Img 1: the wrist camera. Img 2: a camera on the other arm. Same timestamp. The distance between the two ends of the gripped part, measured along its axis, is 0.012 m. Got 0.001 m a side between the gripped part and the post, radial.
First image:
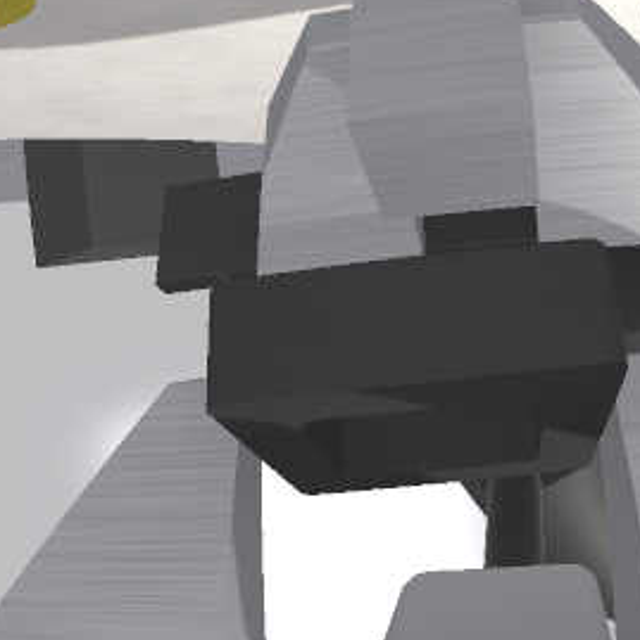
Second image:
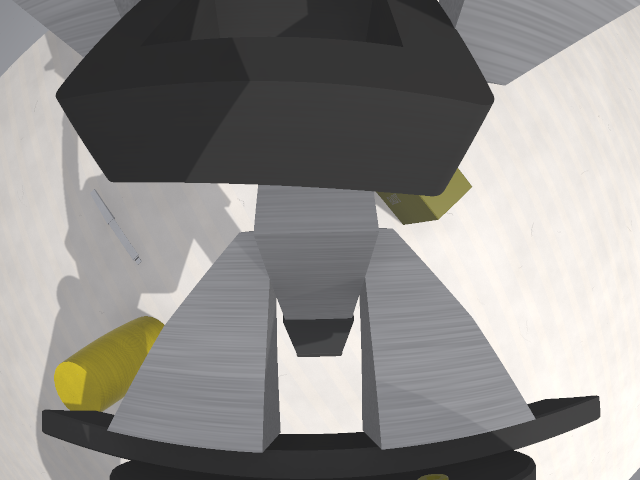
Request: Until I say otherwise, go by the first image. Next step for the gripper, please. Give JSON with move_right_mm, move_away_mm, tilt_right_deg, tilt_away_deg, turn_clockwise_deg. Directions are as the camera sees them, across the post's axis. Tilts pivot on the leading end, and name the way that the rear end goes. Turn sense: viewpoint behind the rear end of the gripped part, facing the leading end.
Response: {"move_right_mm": 3.7, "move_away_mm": -0.7, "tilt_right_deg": -3, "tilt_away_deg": -1, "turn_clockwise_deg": -4}
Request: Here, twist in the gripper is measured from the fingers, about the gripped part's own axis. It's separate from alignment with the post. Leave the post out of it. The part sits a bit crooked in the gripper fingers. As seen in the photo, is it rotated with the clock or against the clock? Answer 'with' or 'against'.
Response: against
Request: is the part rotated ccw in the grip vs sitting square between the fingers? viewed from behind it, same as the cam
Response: yes
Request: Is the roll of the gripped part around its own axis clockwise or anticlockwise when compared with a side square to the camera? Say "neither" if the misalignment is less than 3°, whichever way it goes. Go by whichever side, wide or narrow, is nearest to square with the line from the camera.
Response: Anticlockwise
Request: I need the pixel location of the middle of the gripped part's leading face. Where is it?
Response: [422, 337]
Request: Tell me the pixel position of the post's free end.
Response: [450, 165]
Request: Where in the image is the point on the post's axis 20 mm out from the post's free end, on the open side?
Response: [457, 314]
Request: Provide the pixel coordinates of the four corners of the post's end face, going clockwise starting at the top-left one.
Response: [345, 122], [532, 100], [539, 205], [383, 220]
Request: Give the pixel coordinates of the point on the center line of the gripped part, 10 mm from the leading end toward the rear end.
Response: [430, 427]
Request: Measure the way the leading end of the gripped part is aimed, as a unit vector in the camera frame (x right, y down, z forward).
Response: [-0.08, -0.94, 0.33]
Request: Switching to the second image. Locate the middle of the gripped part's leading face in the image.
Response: [283, 77]
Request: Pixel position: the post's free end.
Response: [315, 182]
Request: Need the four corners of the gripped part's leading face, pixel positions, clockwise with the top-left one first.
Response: [194, 25], [400, 31], [447, 199], [103, 184]
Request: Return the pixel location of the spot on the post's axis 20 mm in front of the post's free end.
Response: [313, 89]
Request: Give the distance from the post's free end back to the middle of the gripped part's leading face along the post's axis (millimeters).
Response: 22 mm
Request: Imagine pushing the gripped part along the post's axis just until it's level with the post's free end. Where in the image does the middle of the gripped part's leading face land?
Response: [293, 184]
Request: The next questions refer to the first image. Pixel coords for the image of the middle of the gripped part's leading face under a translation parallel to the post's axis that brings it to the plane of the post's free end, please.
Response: [419, 169]
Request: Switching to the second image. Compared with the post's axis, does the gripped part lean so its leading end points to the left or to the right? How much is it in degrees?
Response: Left, 3°
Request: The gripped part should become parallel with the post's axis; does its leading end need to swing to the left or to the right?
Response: Right
